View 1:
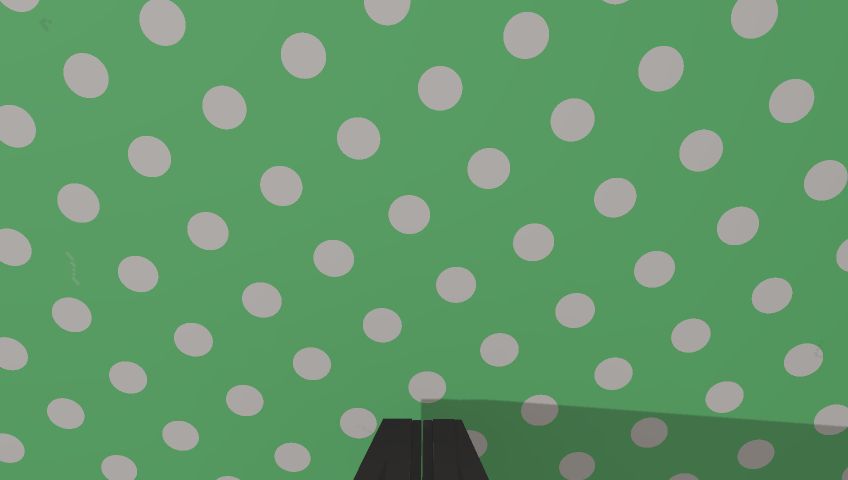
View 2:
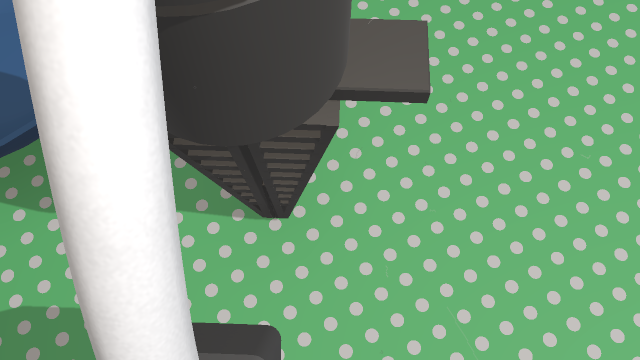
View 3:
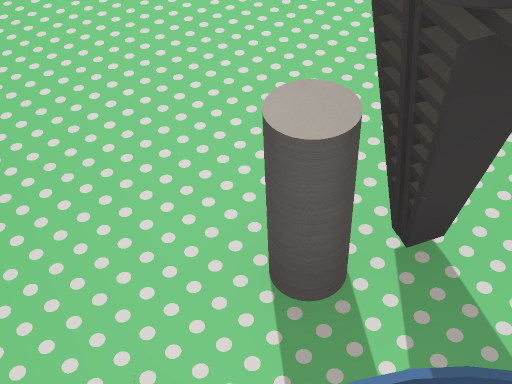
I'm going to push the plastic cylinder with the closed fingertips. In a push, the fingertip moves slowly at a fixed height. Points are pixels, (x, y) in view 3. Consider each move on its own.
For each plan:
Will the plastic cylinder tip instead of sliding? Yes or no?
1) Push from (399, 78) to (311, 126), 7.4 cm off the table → Yes
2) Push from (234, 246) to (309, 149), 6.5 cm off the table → Yes
